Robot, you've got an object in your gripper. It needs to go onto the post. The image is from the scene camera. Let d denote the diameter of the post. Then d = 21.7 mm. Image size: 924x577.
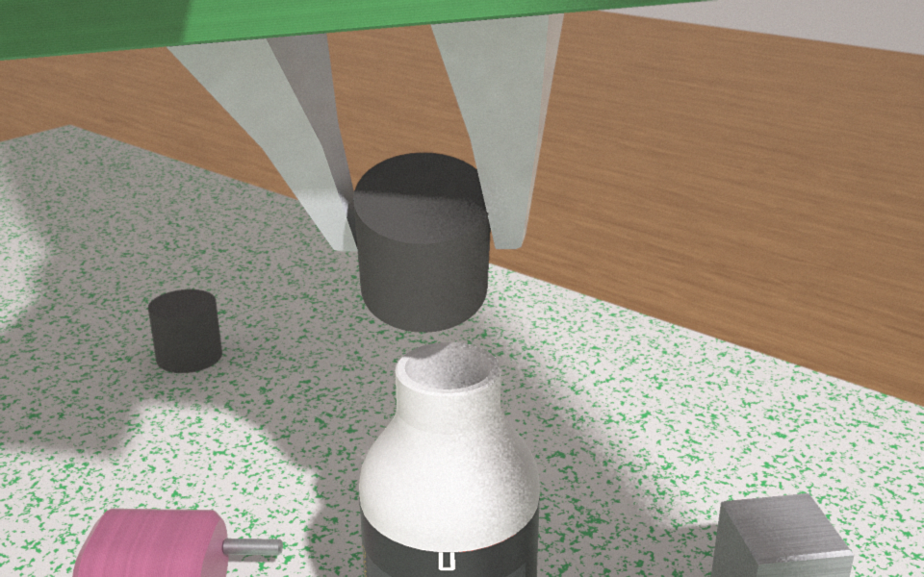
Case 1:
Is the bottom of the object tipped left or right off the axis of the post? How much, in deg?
Left, 1°
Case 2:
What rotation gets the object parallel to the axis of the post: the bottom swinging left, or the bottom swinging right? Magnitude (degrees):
Right, 1°
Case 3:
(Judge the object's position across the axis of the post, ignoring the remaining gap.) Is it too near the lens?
No
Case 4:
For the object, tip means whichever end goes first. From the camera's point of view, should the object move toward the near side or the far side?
Toward the near side.
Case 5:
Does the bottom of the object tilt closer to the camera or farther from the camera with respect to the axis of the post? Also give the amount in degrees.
Farther, 21°
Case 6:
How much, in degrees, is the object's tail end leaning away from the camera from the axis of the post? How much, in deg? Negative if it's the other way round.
-21
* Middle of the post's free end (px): (448, 366)
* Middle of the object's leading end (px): (424, 285)
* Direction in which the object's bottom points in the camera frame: [-0.02, 0.69, 0.72]
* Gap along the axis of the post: 16.2 mm
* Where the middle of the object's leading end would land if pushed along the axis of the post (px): (425, 355)
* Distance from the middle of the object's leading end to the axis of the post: 6.5 mm
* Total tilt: 21°
